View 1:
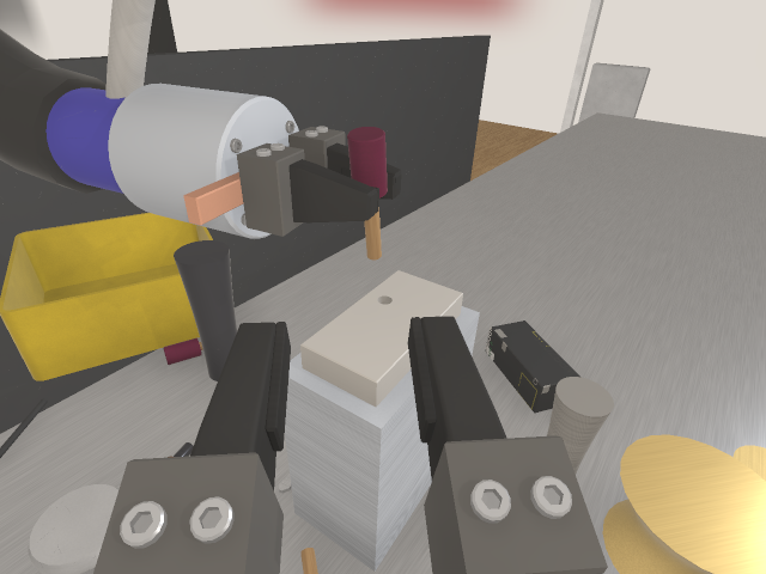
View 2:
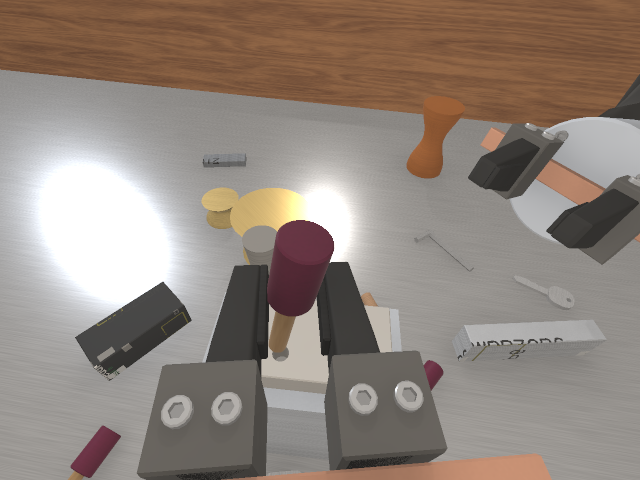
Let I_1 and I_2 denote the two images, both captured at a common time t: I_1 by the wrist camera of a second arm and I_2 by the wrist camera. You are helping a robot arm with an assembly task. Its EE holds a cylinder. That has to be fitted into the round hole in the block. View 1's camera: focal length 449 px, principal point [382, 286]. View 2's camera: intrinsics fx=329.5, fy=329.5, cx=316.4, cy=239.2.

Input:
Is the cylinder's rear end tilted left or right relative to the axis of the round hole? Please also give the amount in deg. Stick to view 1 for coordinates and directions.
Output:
4° left
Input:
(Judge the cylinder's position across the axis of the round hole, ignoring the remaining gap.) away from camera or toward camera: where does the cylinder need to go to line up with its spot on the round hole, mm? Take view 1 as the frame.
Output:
toward camera, 2 mm
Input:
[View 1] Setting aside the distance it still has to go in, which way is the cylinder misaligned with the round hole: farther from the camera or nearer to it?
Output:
Farther
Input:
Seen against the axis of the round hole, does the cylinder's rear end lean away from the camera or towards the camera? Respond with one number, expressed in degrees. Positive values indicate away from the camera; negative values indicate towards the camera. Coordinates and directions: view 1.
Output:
-9
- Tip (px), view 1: [374, 255]
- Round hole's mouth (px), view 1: [384, 300]
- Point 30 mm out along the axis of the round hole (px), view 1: [387, 238]
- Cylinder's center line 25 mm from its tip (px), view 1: [370, 202]
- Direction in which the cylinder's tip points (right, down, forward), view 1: [0.04, 0.75, 0.65]
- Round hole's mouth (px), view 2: [280, 353]
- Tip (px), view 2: [277, 343]
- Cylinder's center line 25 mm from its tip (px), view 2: [288, 304]
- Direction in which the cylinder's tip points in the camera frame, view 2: [-0.20, 0.66, 0.72]
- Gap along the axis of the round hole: 21 mm
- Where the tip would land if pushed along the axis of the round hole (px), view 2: [280, 367]
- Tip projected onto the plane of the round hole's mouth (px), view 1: [373, 296]
